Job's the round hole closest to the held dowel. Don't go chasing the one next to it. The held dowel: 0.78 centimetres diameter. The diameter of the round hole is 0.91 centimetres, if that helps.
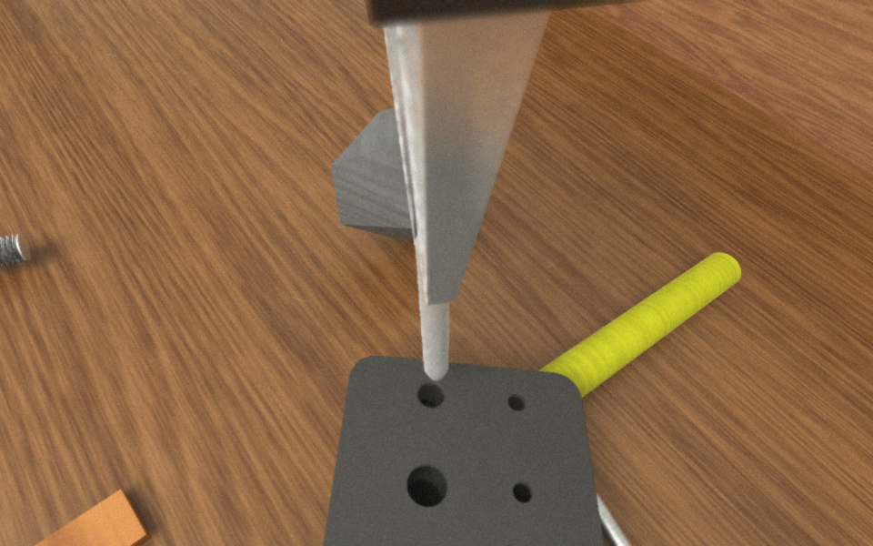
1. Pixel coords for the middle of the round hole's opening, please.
(431, 394)

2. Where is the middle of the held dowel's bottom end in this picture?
(436, 373)

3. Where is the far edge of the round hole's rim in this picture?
(434, 383)

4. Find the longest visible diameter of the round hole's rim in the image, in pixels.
27 px

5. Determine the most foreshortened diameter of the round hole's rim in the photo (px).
24 px

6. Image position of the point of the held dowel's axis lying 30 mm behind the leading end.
(434, 322)

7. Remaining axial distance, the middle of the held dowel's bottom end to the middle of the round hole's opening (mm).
13 mm

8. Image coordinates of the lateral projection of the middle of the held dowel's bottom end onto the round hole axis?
(436, 376)

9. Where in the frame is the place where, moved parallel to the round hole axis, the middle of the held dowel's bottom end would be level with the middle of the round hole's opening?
(431, 392)

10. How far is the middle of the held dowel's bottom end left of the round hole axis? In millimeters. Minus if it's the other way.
0

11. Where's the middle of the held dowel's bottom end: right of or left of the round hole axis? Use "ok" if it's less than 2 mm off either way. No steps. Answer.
ok

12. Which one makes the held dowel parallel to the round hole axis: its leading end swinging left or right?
left

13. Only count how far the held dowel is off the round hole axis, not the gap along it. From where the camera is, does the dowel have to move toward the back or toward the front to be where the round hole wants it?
front
